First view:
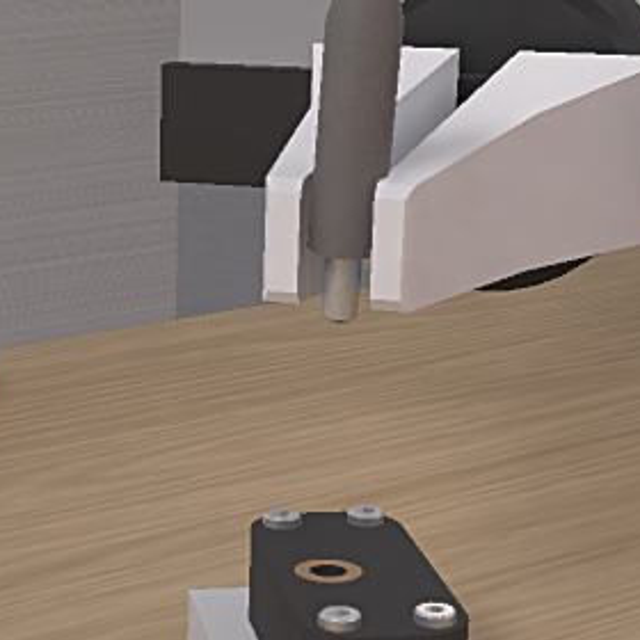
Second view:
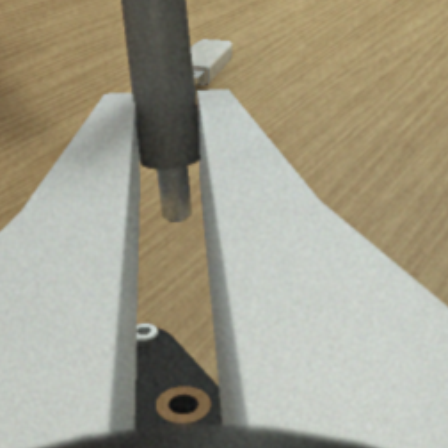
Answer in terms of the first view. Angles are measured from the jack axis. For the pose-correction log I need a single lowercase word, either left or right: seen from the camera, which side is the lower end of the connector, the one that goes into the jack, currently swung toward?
left
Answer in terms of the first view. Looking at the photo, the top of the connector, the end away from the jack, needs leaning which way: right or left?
left
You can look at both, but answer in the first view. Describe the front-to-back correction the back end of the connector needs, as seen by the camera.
Leaning away from the camera
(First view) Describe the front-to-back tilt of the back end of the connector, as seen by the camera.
Leaning toward the camera
